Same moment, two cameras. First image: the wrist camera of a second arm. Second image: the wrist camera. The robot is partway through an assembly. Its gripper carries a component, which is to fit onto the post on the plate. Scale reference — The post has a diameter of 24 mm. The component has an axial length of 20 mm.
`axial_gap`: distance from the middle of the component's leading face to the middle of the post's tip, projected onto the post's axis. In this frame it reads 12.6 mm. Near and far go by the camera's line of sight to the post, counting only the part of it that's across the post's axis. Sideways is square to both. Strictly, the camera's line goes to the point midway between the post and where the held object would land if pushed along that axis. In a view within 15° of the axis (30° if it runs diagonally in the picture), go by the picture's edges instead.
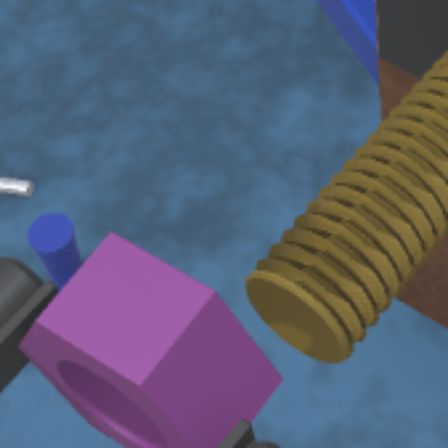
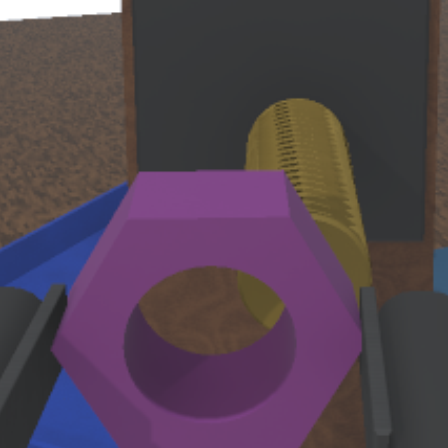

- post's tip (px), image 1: (293, 321)
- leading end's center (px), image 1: (181, 319)
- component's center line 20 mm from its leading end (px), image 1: (113, 405)
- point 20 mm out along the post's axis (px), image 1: (224, 404)
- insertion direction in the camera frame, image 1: [0.54, -0.71, 0.45]
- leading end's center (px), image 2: (212, 285)
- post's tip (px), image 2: (304, 278)
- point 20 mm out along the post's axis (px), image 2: (307, 332)
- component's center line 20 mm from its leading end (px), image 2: (210, 344)
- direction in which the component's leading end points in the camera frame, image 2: [-0.07, -0.22, 0.97]
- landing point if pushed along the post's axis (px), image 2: (217, 254)
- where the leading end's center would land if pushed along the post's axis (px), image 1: (225, 268)

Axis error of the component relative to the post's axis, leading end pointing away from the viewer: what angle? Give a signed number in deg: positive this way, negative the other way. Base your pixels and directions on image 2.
0

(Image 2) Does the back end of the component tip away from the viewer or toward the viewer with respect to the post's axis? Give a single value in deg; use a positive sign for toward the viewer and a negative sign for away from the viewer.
0

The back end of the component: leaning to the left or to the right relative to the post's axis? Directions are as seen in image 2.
right

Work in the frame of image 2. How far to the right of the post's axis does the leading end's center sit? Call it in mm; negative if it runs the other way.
-15.0

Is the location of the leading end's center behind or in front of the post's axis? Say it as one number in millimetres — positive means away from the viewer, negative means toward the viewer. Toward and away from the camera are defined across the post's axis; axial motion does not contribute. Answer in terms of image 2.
-4.1

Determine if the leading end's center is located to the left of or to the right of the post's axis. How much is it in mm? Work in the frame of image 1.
left, 15.4 mm

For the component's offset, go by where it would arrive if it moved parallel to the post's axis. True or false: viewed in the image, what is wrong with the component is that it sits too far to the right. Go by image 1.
False
